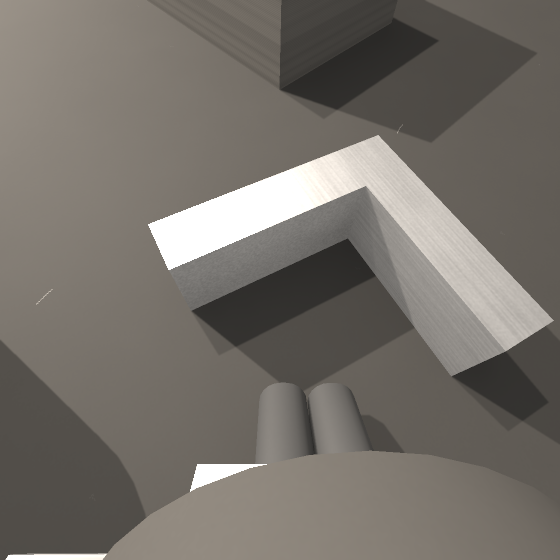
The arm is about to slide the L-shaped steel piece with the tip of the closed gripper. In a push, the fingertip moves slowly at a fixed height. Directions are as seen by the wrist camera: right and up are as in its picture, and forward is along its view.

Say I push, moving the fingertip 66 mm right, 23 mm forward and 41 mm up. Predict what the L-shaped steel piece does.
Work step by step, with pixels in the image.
The push goes from (306, 398) to (485, 262).
In the image, it goes mostly right.
The center of mass is at (343, 242). Projected to the push's height, it's at (338, 257).
The push's line passes below the center of mass.
Pushing right, below the center of mass, turns it counterclockwise.
Answer: It slides, and turns counterclockwise by about 40° (seen from above).

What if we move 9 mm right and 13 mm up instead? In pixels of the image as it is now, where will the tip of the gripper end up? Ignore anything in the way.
(336, 353)
